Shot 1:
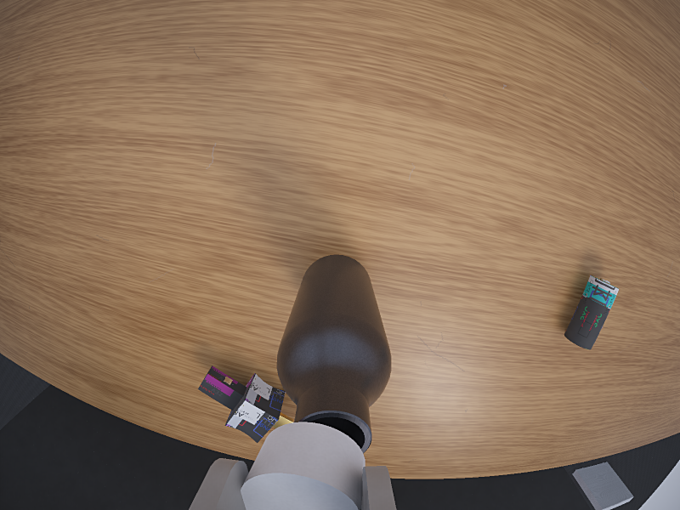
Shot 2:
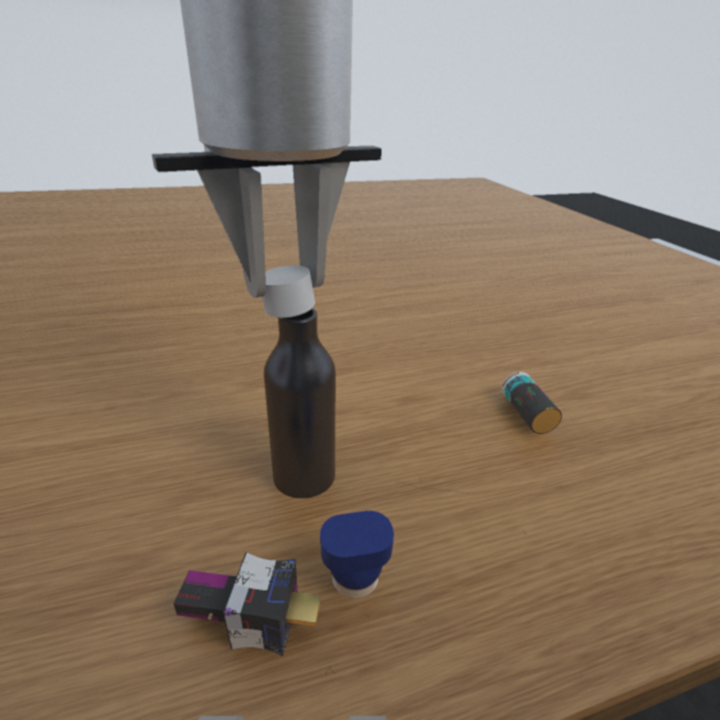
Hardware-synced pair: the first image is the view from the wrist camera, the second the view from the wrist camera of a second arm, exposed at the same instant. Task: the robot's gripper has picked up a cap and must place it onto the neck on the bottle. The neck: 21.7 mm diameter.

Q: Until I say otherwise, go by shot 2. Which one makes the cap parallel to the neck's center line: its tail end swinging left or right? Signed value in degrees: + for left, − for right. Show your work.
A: Leading end at (290, 306)
10 mm back along its center line: (286, 289)
If it were straight, that would be at (289, 289)
The difference has a component of 2.7 px left
At about 1.93 px/mm, that's 2.7 / 1.93 = 1.4 mm
Its tail end leans asin(1.4 / 10) = 8° that way, so its leading end points right
Answer: -8

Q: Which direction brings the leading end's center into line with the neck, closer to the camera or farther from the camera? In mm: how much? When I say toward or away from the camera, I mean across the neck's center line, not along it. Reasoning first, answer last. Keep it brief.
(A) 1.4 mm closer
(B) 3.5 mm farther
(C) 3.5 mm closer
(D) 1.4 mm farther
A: Shot 2: leading end at (290, 306), neck at (297, 313)
Shot 1: leading end at (313, 459), neck at (332, 440)
Let g be the gap along the axis, d the offset away from shot 2's camera, and s the offset to the right in shot 2
s ≈ -3.8 mm
In shot 2 it looks 3.6 mm out along the axis: 0.9 g + 0.44 d = 3.6
In shot 1 it looks 5.6 mm out along the axis: 0.72 g - 0.65 d + 0.22 s = 5.6
Solving: g = 5.7 mm, d = -3.5 mm
Answer: B

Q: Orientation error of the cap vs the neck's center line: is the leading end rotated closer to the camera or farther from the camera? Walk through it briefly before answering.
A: If it were straight, the cap would be seen about 65° from end-on
It's seen about 67° from end-on
Its tail end leans 67 - 65 = 2° farther from the camera, so its leading end points closer to the camera
Answer: closer
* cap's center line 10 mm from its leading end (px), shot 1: (305, 486)
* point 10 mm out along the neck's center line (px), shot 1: (331, 467)
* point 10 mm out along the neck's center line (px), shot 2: (296, 296)
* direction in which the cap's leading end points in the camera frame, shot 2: [0.11, 0.85, 0.51]
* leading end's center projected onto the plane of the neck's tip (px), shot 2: (290, 316)
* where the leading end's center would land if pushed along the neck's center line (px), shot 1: (314, 444)

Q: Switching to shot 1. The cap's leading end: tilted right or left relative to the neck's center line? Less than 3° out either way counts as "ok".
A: right

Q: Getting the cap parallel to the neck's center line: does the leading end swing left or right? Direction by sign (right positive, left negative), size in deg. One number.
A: -7
